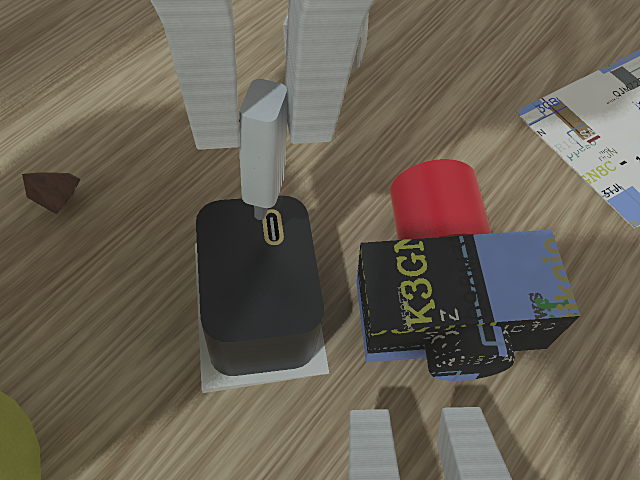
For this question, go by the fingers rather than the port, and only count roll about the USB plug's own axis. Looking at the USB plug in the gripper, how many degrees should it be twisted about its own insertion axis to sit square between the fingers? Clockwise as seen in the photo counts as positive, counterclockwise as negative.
-22°

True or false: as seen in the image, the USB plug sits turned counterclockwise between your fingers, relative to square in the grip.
False

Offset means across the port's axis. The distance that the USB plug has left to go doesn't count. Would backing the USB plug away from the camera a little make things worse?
No

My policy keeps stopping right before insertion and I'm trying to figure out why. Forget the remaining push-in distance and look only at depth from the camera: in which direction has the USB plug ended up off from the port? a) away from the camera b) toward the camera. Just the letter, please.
b

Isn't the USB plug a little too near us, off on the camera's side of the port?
Yes

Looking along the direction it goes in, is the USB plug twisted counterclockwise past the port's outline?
No.

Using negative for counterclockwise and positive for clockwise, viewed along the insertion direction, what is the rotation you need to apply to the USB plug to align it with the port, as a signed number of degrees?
-22°

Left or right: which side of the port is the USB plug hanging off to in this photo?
left

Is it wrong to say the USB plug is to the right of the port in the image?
Yes
